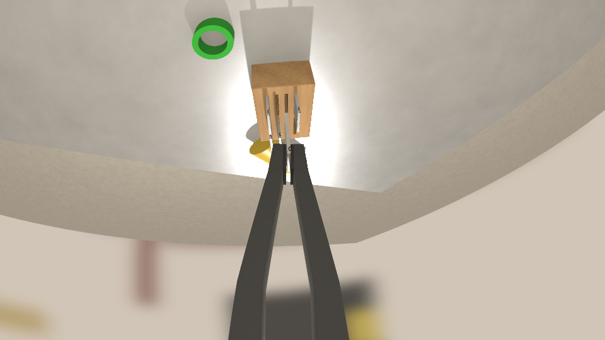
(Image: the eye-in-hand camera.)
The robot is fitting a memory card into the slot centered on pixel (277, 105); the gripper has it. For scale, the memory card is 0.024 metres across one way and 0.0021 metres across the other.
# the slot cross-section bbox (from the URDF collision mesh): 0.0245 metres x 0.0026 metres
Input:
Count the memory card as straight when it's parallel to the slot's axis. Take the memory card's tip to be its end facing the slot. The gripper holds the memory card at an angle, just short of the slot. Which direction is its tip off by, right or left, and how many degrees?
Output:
Right, 2.8 degrees

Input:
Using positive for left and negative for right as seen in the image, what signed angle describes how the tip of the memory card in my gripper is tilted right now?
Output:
-2.8°

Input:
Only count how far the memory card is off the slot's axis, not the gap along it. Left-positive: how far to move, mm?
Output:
5 mm

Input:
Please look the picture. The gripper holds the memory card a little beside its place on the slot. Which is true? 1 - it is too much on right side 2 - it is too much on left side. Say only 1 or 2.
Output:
1

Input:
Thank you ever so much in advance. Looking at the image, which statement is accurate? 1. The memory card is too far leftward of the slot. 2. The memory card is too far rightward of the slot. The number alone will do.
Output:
2

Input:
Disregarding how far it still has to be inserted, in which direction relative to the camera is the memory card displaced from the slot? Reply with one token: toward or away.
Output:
toward
